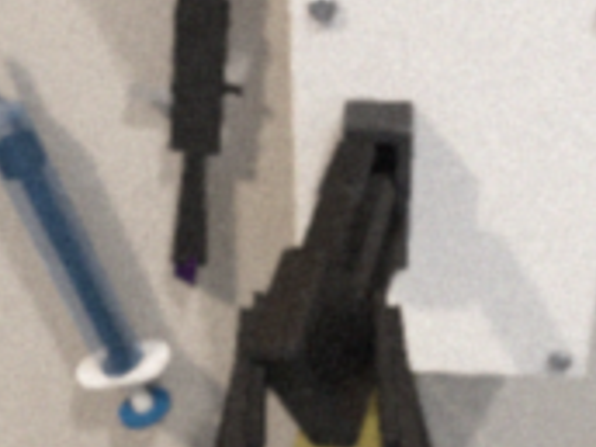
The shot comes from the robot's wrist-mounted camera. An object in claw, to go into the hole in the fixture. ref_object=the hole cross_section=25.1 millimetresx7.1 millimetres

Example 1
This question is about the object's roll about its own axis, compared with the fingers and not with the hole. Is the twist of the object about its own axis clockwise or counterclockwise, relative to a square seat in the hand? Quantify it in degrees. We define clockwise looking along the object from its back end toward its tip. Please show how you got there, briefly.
Across its tip, its midline runs from (358, 183) to (391, 182)
Square in the fingers, that would run from (357, 179) to (392, 187)
So it's rolled about 21° counterclockwise
So: counterclockwise, 21°
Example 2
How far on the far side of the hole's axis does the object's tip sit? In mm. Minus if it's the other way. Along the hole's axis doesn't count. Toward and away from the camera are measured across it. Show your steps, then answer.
Tip at (375, 183), hole at (376, 203)
Gap along the axis ≈ 5.0 mm
Pushed straight in, it lands at (375, 166)
Its miss has a component of 36.7 px towards the camera
Scale that way ≈ 4.85 px/mm
Offset = 36.7 / 4.85 = 7.6 mm
So: -7.6
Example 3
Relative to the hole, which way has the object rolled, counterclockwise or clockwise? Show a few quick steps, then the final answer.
Across its tip, its midline runs from (358, 183) to (391, 182)
Matched to the hole, that would run from (357, 179) to (392, 186)
So it's rolled about 17° counterclockwise
So: counterclockwise
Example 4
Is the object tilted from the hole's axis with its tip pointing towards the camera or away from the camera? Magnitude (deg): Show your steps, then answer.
Tip at (375, 183)
30 mm back along its center line: (325, 333)
If it were straight, that would be at (369, 297)
The difference has a component of 47.7 px away from the camera
At about 5.13 px/mm, that's 47.7 / 5.13 = 9.3 mm
Its back end leans asin(9.3 / 30) = 18° that way, so its tip points towards the camera
So: towards, 18°
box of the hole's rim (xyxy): [355, 141, 398, 261]
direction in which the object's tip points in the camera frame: [0.28, -0.79, 0.54]
